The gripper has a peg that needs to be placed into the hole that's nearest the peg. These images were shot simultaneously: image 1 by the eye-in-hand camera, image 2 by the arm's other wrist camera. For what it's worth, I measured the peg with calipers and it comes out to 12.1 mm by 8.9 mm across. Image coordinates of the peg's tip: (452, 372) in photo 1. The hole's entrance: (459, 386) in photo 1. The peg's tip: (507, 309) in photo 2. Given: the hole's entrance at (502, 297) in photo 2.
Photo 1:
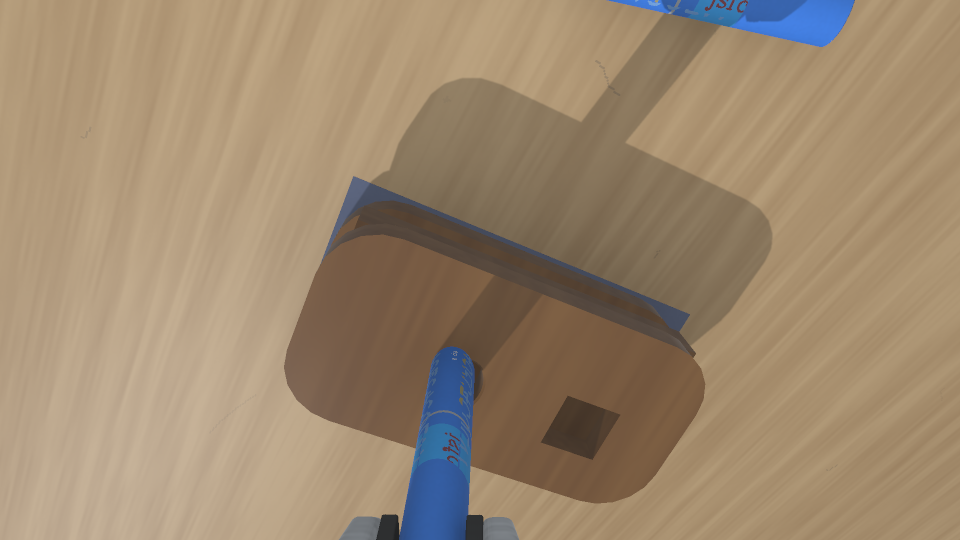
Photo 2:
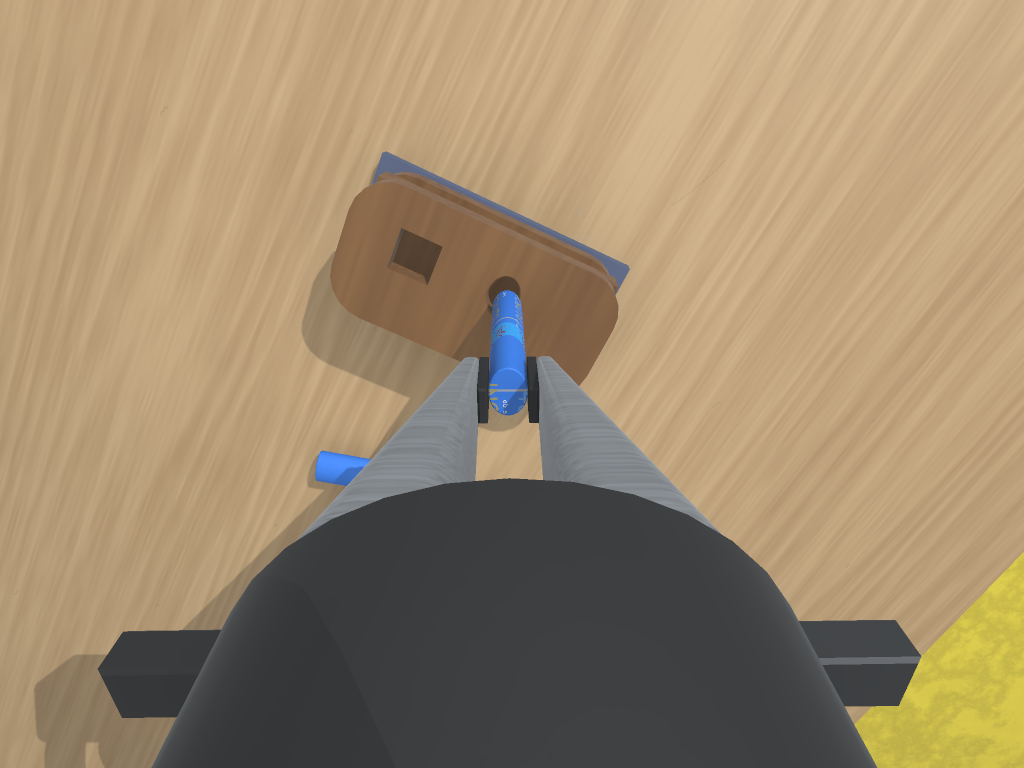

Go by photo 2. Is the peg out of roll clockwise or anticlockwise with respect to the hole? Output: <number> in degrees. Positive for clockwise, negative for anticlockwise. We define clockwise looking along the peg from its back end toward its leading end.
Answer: -25
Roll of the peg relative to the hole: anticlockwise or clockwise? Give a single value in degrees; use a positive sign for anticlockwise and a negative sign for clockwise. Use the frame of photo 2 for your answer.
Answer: 25
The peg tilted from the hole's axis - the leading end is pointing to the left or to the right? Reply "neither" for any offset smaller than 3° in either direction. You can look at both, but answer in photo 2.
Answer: left
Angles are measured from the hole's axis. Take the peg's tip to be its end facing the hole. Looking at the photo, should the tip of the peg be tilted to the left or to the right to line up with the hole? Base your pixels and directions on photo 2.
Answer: To the right.
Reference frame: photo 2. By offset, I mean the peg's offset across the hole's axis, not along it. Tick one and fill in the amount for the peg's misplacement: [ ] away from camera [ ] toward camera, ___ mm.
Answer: Away from camera, 3.3 mm
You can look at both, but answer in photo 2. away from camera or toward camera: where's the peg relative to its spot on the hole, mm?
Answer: away from camera, 3.3 mm
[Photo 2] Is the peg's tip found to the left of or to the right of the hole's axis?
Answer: right
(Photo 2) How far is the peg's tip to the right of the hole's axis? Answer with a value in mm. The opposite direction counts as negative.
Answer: 2.1
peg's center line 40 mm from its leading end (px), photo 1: (435, 523)
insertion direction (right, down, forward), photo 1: [-0.06, -0.37, 0.93]
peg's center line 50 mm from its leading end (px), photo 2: (508, 387)
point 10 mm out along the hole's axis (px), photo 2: (500, 307)
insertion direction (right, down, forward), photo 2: [0.06, -0.44, 0.89]
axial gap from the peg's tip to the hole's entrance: 0.5 mm
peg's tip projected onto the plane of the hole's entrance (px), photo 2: (507, 308)
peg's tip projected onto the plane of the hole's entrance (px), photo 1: (452, 371)
